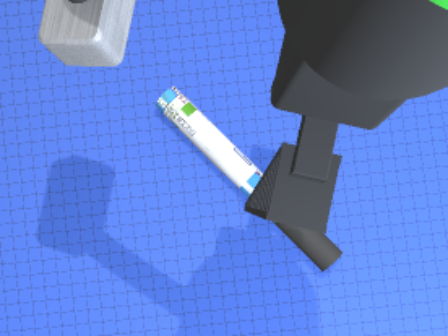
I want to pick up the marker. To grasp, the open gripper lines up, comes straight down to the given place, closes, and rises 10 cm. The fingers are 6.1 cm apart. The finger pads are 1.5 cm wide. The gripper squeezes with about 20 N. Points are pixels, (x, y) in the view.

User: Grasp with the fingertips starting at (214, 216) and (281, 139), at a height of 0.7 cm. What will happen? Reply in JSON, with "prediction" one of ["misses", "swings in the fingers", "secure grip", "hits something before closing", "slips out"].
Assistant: {"prediction": "secure grip"}
